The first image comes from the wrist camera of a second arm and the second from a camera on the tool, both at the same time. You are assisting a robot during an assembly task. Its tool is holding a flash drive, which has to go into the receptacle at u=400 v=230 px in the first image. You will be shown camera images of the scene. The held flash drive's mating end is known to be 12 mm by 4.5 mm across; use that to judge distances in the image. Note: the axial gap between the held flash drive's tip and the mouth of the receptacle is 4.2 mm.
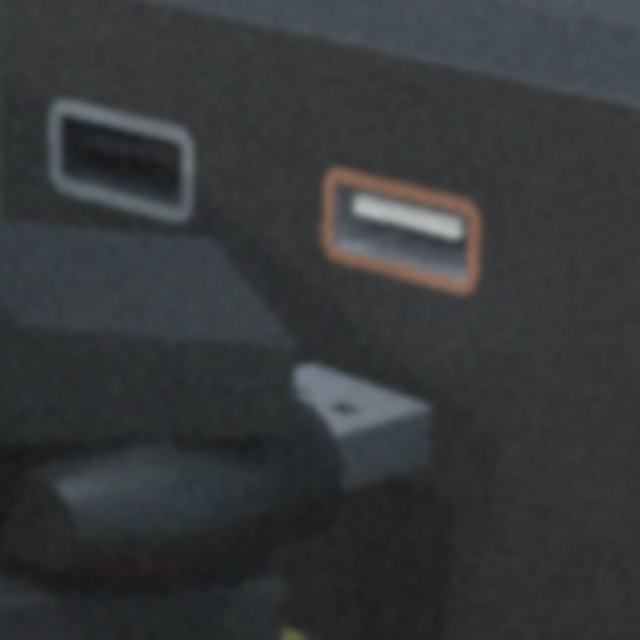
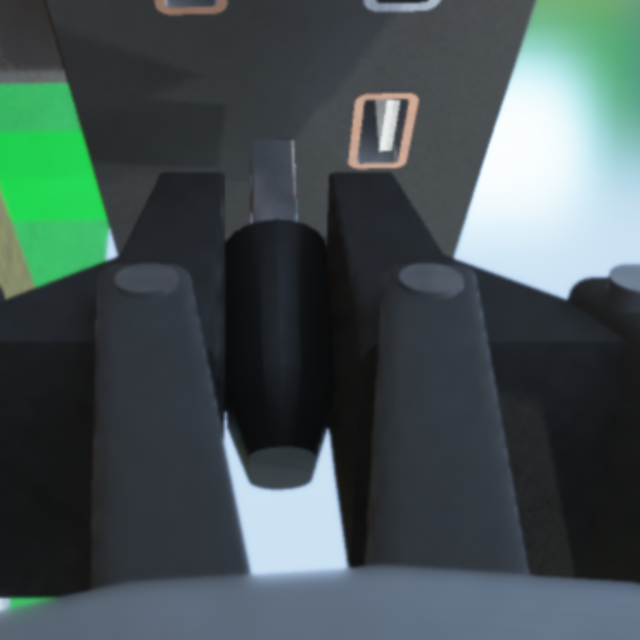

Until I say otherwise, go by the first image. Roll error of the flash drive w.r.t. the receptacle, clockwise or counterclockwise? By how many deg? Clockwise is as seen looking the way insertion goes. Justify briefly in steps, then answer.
Across its tip, its midline runs from (367, 444) to (371, 384)
Matched to the receptacle, that would run from (368, 444) to (370, 383)
So it's rolled about 2° clockwise
Final answer: Clockwise, 2 degrees
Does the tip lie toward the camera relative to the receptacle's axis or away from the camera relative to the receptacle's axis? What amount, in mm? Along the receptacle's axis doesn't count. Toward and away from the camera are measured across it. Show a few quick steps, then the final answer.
The first image: tip at (369, 414), receptacle at (400, 230)
The second image: tip at (270, 172), receptacle at (381, 132)
Let g be the gap along the axis, d the offset away from the first image's camera, and s the offset downward in the first image
s ≈ 11.7 mm
In the first image it looks 5.6 mm out along the axis: 0.65 g + 0.76 d - 0.03 s = 5.6
In the second image it looks 3.1 mm out along the axis: 0.82 g - 0.55 d + 0.17 s = 3.1
Solving: g = 4.2 mm, d = 4.2 mm
Final answer: Away, 4.2 mm
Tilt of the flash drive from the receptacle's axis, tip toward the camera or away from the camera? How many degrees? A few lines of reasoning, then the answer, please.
If it were straight, the flash drive would be seen about 42° from end-on
It's seen about 45° from end-on
Its tail end leans 45 - 42 = 3° away from the camera, so its tip points toward the camera
Final answer: Toward, 3 degrees
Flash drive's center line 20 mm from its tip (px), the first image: (169, 470)
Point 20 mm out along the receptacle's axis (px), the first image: (212, 283)
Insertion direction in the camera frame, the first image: [0.61, -0.33, 0.72]
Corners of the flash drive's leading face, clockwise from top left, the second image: (250, 138), (293, 138), (289, 202), (250, 203)
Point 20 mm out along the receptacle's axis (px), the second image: (395, 295)
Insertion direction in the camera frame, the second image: [0.00, -0.87, 0.49]
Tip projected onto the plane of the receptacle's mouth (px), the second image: (270, 140)
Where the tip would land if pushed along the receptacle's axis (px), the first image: (405, 401)
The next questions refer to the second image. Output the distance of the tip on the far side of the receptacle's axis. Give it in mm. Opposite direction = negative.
0.3
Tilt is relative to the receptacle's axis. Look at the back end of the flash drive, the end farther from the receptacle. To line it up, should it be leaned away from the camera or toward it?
Away
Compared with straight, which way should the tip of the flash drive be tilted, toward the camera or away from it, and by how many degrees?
Toward the camera, 3°
